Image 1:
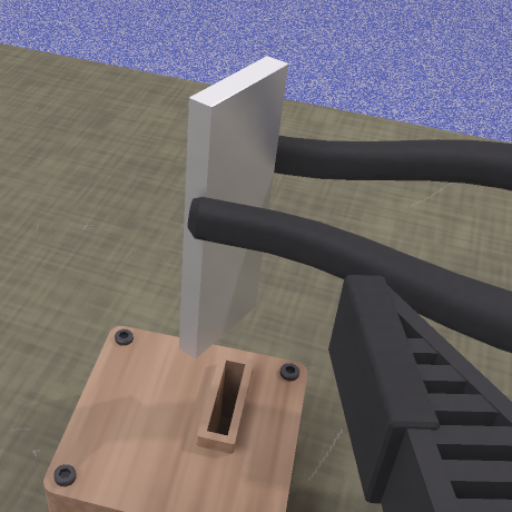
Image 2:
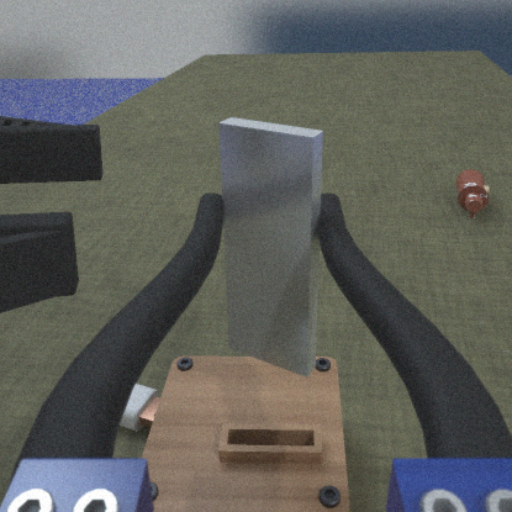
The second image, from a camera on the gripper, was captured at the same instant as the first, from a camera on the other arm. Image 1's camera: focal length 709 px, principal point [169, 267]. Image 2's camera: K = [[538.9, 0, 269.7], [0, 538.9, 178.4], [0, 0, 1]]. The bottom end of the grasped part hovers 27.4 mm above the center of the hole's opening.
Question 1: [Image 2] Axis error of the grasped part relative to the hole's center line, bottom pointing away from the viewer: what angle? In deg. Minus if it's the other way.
0
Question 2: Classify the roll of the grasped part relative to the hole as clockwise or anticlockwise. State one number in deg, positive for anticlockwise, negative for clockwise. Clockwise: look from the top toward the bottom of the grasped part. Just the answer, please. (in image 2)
-26
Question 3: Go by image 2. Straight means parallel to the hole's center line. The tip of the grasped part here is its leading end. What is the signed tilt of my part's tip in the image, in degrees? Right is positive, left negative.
-2°
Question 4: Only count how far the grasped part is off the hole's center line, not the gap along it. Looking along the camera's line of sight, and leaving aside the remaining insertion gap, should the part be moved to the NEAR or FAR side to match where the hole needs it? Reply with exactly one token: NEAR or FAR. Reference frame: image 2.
NEAR
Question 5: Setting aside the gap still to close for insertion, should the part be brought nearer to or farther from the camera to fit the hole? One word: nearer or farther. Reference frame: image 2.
nearer
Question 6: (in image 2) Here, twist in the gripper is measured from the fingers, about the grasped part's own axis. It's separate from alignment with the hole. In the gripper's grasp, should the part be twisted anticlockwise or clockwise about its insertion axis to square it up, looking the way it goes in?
Anticlockwise
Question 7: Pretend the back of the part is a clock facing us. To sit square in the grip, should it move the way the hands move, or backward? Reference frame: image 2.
It should move backward, 29°.
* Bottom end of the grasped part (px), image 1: [218, 327]
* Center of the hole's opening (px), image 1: [226, 396]
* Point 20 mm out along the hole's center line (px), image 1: [231, 351]
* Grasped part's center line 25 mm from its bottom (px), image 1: [225, 256]
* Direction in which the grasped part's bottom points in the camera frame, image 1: [-0.02, 0.76, 0.65]
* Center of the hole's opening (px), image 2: [270, 437]
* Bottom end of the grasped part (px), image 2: [271, 357]
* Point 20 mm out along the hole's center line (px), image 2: [268, 387]
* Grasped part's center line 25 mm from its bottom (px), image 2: [270, 286]
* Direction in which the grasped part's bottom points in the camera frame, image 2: [0.01, 0.93, 0.37]
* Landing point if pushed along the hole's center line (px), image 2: [274, 426]
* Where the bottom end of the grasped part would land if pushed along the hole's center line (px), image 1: [213, 390]
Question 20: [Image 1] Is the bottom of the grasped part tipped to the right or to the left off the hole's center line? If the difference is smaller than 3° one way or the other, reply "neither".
neither
